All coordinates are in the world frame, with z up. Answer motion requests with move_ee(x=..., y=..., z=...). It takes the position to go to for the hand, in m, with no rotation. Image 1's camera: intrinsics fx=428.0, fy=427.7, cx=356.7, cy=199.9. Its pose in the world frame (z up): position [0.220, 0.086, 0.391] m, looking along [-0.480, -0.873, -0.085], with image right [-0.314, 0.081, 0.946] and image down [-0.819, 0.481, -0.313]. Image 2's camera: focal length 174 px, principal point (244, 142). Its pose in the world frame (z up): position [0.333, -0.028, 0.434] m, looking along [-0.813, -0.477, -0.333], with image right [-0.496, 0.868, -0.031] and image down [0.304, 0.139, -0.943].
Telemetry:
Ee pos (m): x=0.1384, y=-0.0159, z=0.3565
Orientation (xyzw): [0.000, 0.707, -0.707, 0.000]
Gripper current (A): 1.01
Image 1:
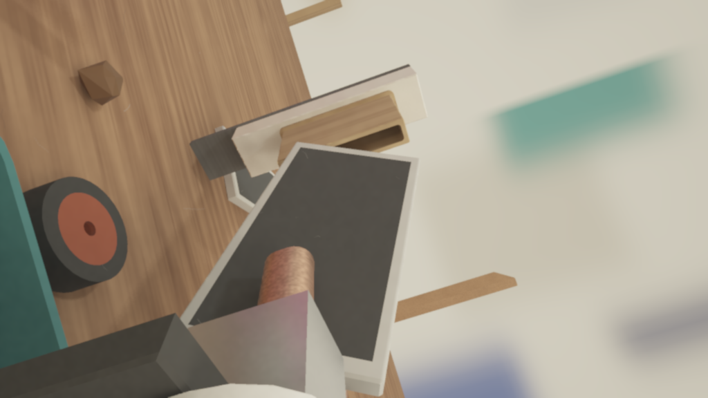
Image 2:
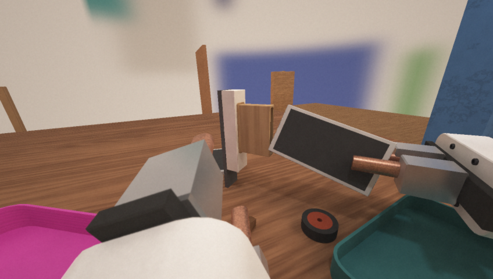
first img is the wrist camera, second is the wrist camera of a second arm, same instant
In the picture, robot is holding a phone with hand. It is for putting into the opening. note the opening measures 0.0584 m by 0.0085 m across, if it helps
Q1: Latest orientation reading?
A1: [0.000, 0.707, -0.707, 0.000]
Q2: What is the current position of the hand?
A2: x=0.1384, y=-0.0159, z=0.3565
